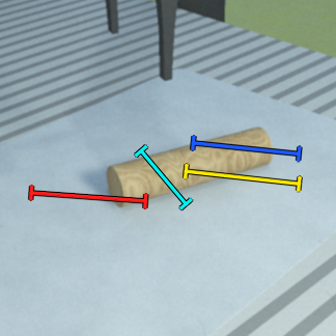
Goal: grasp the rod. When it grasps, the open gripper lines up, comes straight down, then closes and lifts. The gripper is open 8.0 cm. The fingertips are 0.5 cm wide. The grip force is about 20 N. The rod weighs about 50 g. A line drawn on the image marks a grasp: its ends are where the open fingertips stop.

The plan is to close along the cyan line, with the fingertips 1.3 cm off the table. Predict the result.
It's held firmly, and lifts cleanly.
